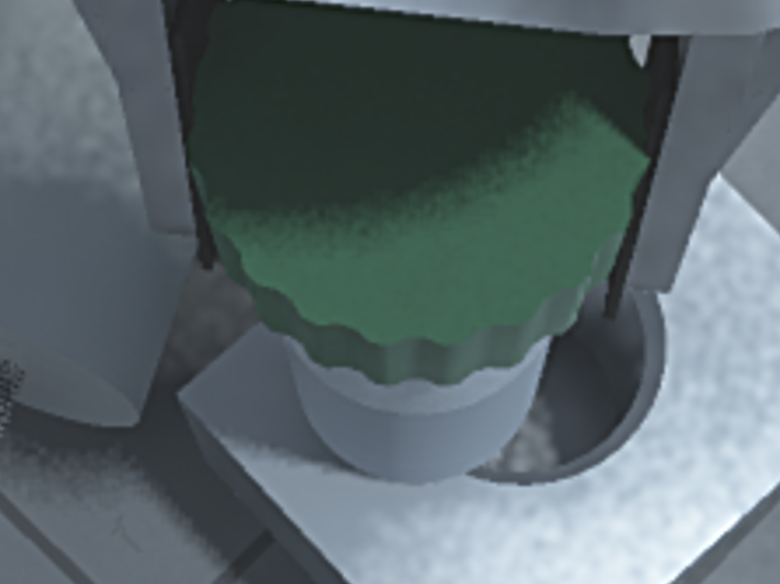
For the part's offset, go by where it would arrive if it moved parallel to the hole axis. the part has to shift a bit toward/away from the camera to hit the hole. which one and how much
away, 4 mm
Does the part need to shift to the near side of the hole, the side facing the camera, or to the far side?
far
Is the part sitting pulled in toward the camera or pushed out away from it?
Pulled in toward the camera, 4 mm.
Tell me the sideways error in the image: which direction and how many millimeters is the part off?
Left, 11 mm
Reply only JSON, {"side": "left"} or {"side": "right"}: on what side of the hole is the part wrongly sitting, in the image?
{"side": "left"}
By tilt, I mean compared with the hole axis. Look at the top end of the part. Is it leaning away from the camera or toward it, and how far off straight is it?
Toward the camera, 3 degrees
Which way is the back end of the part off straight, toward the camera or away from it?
Toward the camera, by 3°.
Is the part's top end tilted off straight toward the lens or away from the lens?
Toward the lens, 3 degrees.
